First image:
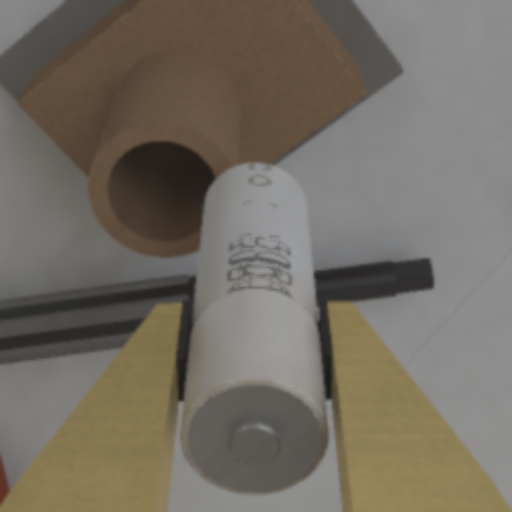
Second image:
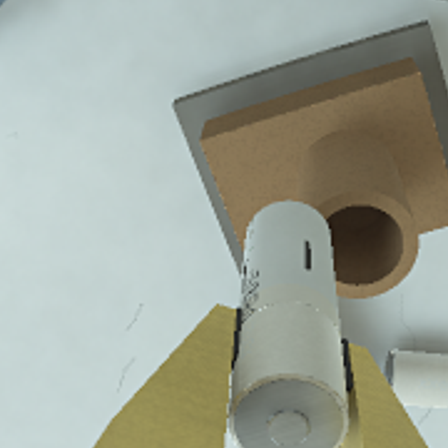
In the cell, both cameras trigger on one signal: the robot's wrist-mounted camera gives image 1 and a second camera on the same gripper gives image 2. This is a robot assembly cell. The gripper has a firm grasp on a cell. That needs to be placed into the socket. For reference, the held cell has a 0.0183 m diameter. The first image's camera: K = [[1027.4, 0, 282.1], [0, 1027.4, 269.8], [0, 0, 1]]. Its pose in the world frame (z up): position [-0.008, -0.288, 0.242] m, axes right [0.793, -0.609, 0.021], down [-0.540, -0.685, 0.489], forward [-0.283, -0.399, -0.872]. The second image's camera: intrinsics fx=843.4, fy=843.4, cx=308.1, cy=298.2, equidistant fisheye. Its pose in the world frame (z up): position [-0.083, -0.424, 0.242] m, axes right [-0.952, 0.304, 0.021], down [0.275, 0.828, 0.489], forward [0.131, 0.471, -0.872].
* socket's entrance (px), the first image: (163, 192)
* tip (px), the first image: (255, 209)
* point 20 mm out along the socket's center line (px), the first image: (153, 243)
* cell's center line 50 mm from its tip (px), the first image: (255, 370)
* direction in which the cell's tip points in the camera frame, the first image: [-0.02, -0.49, 0.87]
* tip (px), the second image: (288, 239)
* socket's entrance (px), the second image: (359, 246)
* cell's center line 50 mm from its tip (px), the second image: (288, 369)
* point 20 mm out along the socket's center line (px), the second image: (366, 288)
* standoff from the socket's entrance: 7.8 mm
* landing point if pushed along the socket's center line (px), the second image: (288, 224)
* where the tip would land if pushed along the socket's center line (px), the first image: (255, 190)
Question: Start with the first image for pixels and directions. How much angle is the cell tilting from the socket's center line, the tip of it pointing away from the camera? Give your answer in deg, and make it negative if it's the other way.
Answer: 0
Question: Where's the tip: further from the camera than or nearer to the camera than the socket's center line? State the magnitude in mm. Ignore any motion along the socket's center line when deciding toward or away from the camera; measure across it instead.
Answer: nearer, 2.3 mm
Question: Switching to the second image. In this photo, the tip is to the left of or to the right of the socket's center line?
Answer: left
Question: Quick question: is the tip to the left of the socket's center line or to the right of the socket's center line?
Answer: left
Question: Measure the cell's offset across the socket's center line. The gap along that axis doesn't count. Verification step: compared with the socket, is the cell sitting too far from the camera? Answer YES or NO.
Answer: NO
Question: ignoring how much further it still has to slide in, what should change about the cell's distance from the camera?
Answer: make it farther
